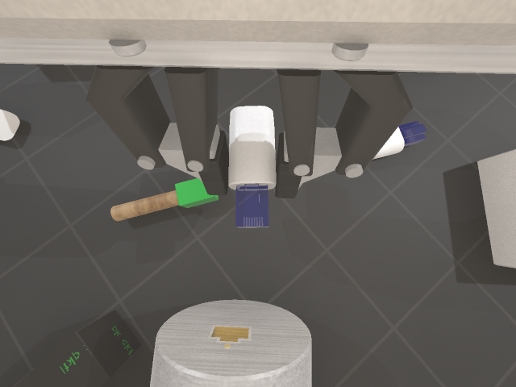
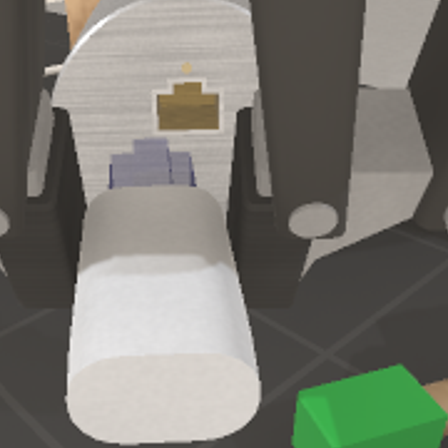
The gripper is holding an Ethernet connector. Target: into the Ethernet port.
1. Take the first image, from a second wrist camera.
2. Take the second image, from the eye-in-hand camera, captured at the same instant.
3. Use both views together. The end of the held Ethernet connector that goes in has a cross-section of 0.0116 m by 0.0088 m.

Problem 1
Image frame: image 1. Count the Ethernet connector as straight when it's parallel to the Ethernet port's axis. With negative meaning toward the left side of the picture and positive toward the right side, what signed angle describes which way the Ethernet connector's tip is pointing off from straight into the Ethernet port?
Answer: +3°

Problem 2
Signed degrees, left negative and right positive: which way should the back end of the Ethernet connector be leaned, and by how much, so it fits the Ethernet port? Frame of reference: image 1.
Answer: +3°

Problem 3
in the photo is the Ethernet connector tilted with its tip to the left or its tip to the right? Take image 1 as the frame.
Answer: right

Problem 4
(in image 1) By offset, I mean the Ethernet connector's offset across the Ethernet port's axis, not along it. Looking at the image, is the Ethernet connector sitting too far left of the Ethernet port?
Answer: No

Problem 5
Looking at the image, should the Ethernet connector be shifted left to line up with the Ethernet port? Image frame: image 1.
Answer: Yes

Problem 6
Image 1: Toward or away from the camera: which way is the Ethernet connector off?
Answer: Toward the camera

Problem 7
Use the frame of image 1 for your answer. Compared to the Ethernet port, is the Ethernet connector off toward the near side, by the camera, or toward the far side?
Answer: Toward the near side, 4.0 mm.

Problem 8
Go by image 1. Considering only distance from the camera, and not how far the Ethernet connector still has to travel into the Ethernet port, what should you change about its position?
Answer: Move it farther from the camera

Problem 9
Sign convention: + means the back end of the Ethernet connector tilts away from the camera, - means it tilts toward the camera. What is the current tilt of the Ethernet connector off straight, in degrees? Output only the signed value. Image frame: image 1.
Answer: +3
